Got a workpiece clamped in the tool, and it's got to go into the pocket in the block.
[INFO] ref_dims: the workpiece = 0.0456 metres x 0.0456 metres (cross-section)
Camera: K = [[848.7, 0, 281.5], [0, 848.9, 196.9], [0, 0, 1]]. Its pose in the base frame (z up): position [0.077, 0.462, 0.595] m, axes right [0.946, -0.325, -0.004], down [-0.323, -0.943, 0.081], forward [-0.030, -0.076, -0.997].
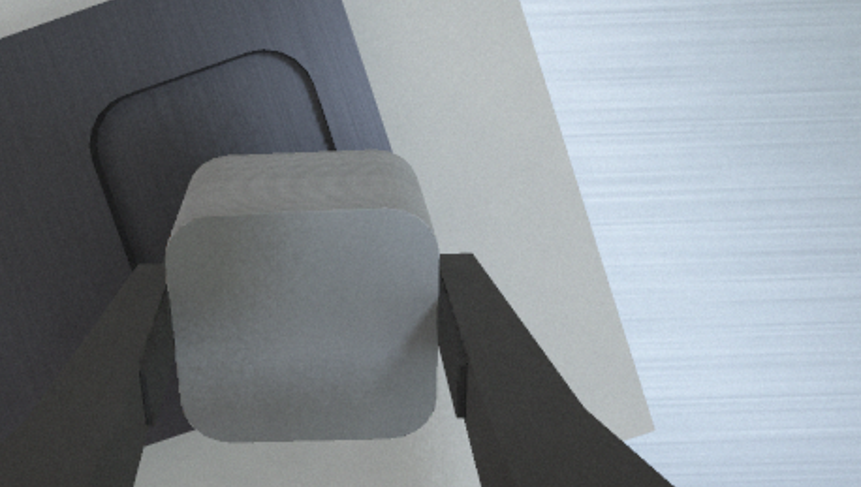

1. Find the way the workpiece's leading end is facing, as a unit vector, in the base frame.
[0.13, 0.28, -0.95]

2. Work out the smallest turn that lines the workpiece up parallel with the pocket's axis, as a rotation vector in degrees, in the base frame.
[-16, 7, 0]

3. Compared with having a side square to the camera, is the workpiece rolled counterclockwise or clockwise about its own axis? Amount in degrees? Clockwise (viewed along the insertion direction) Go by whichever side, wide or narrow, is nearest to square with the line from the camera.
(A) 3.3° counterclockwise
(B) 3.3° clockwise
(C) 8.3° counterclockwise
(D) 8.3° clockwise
A

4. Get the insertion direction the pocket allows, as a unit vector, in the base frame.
[0.00, 0.00, -1.00]

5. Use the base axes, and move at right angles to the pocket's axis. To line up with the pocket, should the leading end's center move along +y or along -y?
+y

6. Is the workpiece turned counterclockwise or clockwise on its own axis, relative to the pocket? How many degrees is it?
Clockwise, 16.1°

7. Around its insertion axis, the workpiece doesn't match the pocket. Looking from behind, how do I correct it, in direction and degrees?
Counter-clockwise by 16.1°

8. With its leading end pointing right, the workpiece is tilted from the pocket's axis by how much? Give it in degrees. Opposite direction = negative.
+1.6

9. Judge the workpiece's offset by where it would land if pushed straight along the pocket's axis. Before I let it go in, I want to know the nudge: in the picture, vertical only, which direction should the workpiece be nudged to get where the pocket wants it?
Up

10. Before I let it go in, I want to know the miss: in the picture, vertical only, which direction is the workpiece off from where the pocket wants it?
Down

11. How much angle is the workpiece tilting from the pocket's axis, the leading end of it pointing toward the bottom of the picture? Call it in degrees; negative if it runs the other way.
-17.8

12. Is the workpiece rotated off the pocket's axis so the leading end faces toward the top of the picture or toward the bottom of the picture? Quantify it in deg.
Up, 17.8°

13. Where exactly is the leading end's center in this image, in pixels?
(305, 258)

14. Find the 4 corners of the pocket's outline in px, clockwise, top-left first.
(74, 112), (297, 34), (372, 257), (153, 331)

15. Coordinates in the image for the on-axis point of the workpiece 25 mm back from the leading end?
(304, 321)

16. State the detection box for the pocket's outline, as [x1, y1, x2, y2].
[74, 34, 372, 331]

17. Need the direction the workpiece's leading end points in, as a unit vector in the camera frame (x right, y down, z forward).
[0.03, -0.38, 0.92]

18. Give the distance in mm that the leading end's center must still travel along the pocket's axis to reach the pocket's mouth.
Unclear when looking along the axis: probably 3 to 22 mm. A side view would help.

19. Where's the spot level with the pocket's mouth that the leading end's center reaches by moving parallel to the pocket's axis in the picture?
(304, 248)
